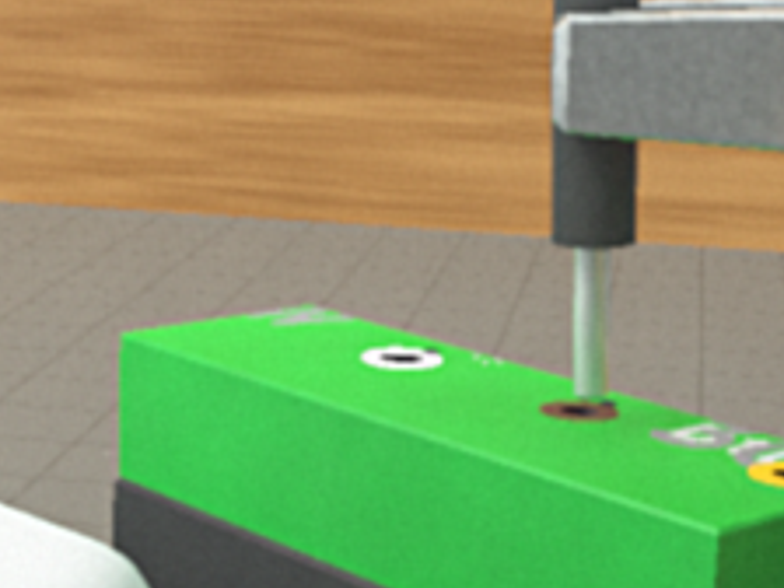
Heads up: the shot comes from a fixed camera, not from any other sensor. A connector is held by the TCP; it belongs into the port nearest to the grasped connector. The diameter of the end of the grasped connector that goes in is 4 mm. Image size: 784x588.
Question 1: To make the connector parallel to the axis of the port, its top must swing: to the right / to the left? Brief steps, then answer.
Bottom at (591, 397)
30 mm back along its center line: (594, 135)
If it were straight, that would be at (607, 135)
The difference has a component of 12.6 px to the left
At about 9.08 px/mm, that's 12.6 / 9.08 = 1.4 mm
Its top leans asin(1.4 / 30) = 3° that way, so its bottom points to the right
Final answer: right
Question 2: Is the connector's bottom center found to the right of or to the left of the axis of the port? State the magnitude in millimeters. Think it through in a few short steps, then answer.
Bottom at (591, 397), port at (579, 411)
Gap along the axis ≈ 2.9 mm
Pushed straight in, it lands at (589, 422)
Its miss has a component of 11.2 px to the right
Scale that way ≈ 8.72 px/mm
Offset = 11.2 / 8.72 = 1.3 mm
Final answer: right, 1.3 mm
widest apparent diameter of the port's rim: 39 px
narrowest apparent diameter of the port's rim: 10 px
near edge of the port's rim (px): (578, 416)
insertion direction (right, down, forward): [-0.04, 0.97, 0.22]
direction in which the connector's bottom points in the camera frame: [0.01, 0.98, 0.22]
